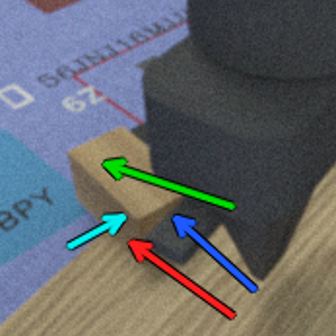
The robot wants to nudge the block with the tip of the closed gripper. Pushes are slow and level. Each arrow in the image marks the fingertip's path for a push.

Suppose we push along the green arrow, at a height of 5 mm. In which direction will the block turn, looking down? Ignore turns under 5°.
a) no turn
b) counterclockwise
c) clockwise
b

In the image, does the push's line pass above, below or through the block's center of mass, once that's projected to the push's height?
Above it

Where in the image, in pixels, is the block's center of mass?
(132, 194)

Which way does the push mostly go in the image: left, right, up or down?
left
